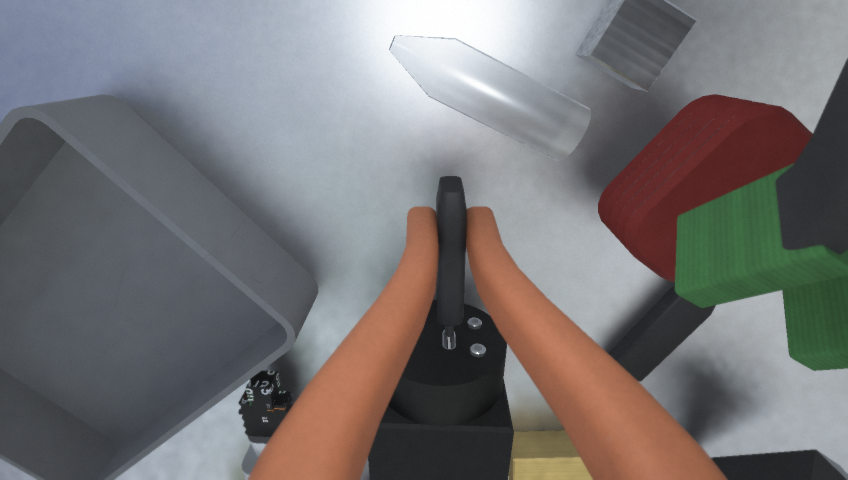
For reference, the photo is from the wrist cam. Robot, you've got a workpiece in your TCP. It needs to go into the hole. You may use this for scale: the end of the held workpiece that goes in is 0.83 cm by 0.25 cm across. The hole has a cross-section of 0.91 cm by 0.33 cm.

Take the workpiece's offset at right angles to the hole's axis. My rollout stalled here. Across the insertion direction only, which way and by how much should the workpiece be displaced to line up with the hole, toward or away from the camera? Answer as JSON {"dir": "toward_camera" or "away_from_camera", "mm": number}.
{"dir": "toward_camera", "mm": 1.4}
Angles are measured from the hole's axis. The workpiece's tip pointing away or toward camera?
away
